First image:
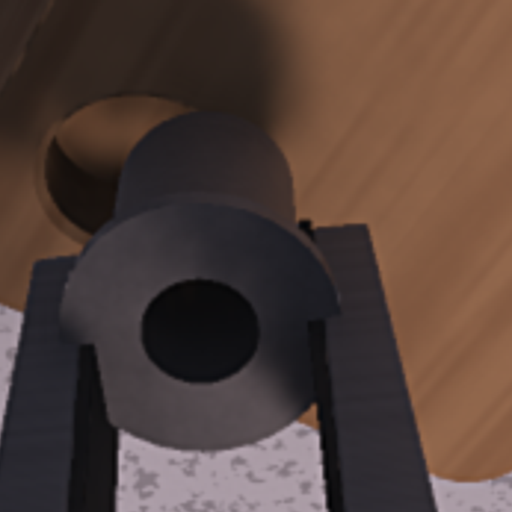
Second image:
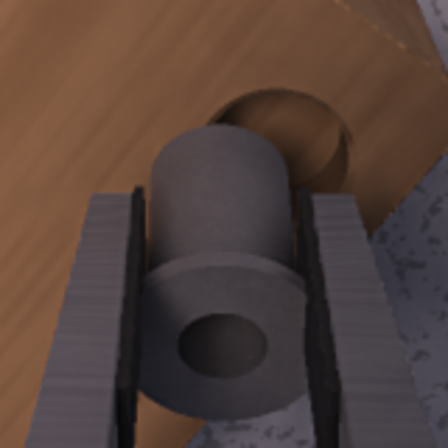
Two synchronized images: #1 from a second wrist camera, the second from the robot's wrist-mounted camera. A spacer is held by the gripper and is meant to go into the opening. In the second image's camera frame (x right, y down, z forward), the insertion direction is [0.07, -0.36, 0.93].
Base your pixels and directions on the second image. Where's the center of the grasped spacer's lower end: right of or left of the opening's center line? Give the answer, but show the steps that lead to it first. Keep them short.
Tip at [218, 180], opening at [275, 163]
Gap along the axis ≈ 3.9 mm
Pushed straight in, it lands at [218, 165]
Its miss has a component of 56.8 px left
Scale that way ≈ 8.99 px/mm
Offset = 56.8 / 8.99 = 6.3 mm
Answer: left
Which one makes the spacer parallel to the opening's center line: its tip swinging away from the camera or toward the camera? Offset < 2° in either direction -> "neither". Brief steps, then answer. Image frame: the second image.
Tip at [218, 180]
20 mm back along its center line: [221, 305]
If it were straight, that would be at [221, 268]
The difference has a component of 39.3 px away from the camera
At about 8.99 px/mm, that's 39.3 / 8.99 = 4.4 mm
Its back end leans asin(4.4 / 20) = 13° that way, so its tip points toward the camera
Answer: away
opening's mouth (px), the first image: [135, 178]
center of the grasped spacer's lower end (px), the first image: [206, 192]
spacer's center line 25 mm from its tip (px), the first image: [200, 327]
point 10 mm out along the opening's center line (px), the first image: [133, 246]
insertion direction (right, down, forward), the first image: [0.01, -0.61, 0.80]
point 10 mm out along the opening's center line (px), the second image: [279, 203]
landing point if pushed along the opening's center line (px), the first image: [205, 167]
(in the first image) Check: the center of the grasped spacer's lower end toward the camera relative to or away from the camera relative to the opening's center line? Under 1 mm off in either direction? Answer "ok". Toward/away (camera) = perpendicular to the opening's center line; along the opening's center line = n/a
toward
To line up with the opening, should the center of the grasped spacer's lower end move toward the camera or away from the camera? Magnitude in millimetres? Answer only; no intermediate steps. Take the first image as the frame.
away, 1.2 mm
